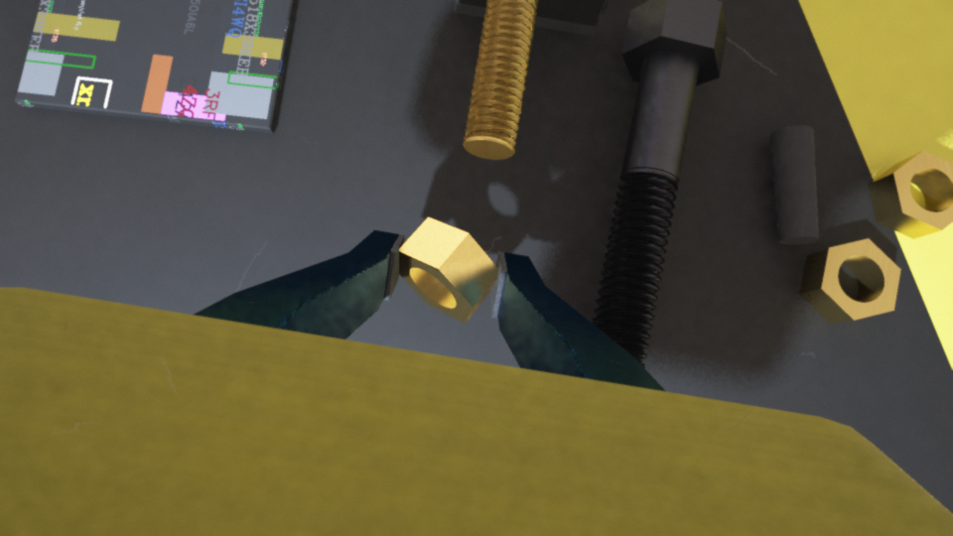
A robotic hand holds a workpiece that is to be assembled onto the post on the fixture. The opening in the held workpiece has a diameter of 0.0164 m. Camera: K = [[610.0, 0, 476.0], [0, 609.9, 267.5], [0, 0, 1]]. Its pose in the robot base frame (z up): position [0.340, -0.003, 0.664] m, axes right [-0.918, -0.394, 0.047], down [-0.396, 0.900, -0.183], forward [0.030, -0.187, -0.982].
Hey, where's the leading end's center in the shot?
[461, 254]

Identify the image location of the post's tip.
[488, 150]

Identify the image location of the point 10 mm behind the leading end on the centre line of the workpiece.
[440, 279]

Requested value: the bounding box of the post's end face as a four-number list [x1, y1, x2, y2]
[464, 139, 512, 159]

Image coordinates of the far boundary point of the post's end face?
[486, 158]

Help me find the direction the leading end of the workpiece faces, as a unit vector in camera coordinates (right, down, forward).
[0.58, -0.71, 0.39]

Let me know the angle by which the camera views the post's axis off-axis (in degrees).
68 degrees

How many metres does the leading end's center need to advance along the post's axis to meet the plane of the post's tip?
0.0324 m

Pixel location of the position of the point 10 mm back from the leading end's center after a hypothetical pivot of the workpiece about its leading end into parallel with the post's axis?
[455, 287]

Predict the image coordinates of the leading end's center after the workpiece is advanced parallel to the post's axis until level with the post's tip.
[478, 149]

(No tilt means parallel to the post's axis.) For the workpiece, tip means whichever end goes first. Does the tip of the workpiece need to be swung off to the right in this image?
No.

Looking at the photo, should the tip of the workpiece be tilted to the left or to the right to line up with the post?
To the left.

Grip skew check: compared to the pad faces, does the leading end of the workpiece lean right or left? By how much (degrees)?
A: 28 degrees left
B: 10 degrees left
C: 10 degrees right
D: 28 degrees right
D

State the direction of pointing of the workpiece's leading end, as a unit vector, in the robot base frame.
[-0.24, -0.94, -0.23]

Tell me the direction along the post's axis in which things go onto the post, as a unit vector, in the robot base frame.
[0.25, -0.97, 0.00]

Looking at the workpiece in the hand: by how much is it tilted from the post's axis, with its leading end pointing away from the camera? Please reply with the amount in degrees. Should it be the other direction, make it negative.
15

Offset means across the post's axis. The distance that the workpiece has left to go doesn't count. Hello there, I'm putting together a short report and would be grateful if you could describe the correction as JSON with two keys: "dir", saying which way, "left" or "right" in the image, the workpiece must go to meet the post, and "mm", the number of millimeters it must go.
{"dir": "right", "mm": 2.8}

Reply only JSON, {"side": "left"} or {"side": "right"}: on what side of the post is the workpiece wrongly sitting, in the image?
{"side": "left"}

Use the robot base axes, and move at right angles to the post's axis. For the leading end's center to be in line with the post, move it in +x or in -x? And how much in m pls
-x, 0.0028 m
